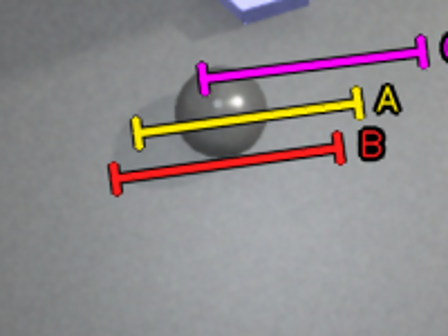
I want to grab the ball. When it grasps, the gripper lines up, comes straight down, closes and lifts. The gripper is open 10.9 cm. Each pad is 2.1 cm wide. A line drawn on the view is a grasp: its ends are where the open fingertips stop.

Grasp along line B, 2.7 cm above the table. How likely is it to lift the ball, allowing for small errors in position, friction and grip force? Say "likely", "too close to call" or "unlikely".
unlikely
